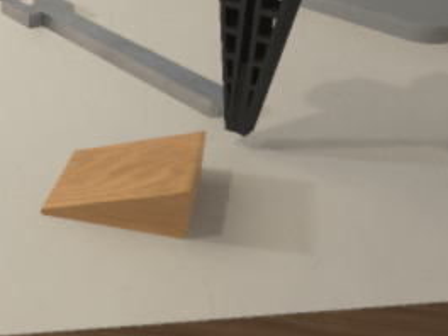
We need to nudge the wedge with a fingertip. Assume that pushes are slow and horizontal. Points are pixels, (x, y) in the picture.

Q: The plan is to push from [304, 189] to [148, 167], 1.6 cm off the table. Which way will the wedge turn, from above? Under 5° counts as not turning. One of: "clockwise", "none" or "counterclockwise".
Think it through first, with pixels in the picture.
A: In the picture, it goes mostly left.
The center of mass is at [143, 181]. Projected to the push's height, it's at [144, 168].
The push's line passes through the center of mass.
Pushing left, through the center of mass, slides it with almost no turn.
Answer: none
